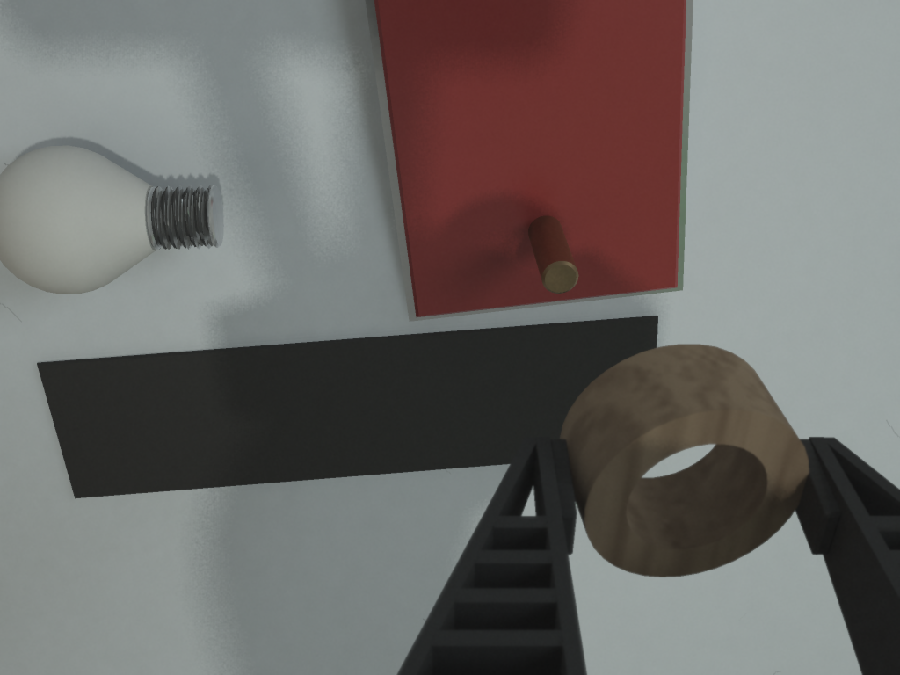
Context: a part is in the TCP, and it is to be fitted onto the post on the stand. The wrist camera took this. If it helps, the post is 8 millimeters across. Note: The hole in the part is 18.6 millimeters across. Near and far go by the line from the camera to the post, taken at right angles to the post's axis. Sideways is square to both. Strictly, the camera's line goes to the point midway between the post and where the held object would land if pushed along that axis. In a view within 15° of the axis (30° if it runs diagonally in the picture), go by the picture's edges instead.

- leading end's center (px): (662, 428)
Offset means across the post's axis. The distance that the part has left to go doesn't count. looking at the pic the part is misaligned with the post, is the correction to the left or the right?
to the left
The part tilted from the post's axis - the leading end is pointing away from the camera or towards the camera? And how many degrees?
towards, 5 degrees
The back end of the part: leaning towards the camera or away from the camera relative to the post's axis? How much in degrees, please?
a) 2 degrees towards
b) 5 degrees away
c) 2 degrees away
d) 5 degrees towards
b
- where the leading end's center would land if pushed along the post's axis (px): (569, 198)
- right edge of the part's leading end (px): (764, 389)
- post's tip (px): (560, 278)
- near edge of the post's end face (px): (555, 265)
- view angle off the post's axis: 30 degrees
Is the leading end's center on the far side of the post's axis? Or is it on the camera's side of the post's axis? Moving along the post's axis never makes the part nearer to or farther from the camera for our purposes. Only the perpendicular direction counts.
camera's side
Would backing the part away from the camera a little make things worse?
No
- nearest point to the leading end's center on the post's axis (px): (643, 529)
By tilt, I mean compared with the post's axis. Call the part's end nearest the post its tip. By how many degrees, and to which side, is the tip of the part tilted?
3° to the left
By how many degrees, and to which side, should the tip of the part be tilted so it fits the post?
3° to the right
